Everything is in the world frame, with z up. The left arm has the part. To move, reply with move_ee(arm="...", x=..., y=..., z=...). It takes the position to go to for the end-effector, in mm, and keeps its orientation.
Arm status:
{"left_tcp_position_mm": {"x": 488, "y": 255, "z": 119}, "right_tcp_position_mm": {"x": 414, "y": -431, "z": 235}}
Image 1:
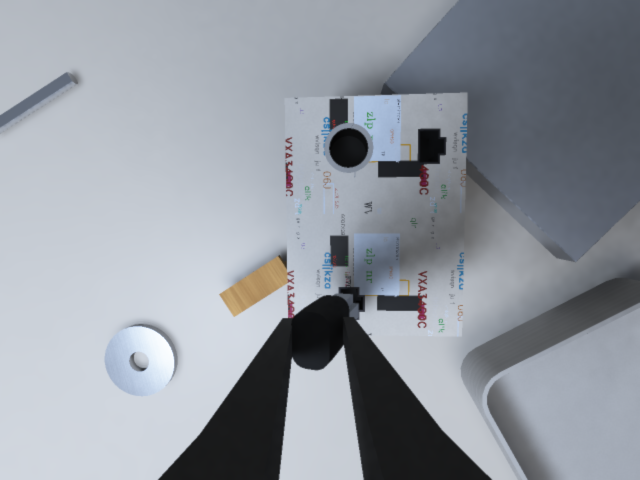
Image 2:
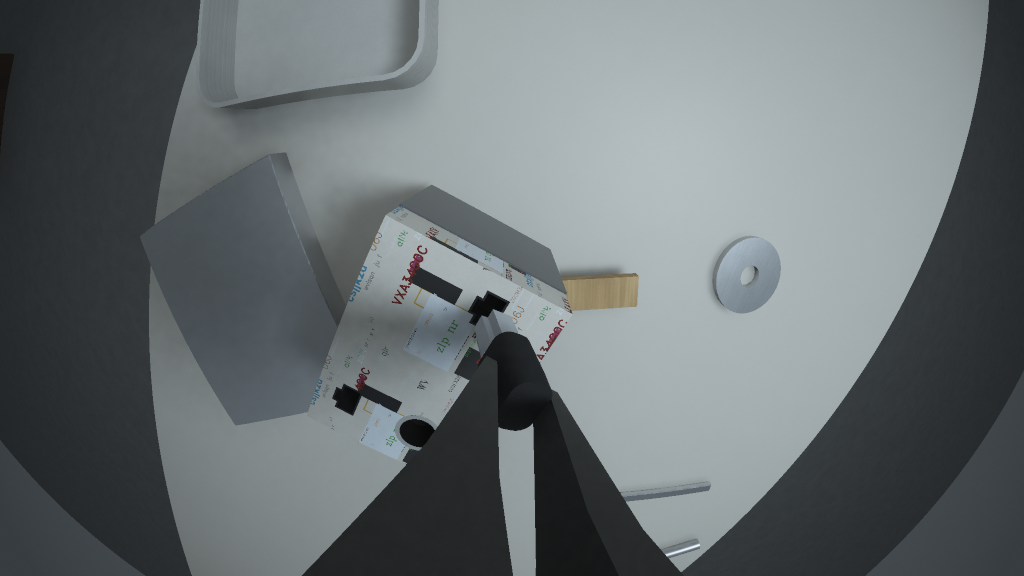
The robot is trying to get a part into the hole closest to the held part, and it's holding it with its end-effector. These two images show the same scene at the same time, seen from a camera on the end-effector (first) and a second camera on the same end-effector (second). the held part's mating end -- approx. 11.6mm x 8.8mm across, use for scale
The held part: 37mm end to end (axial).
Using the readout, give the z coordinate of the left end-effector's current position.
119
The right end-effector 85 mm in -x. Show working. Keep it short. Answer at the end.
Now at {"x": 414, "y": -431, "z": 235}
Move by {"x": -85, "y": 0, "z": 0}
x: 414 - 85 = 329
y: -431 + 0 = -431
z: 235 + 0 = 235
Final answer: move_ee(arm="right", x=329, y=-431, z=235)
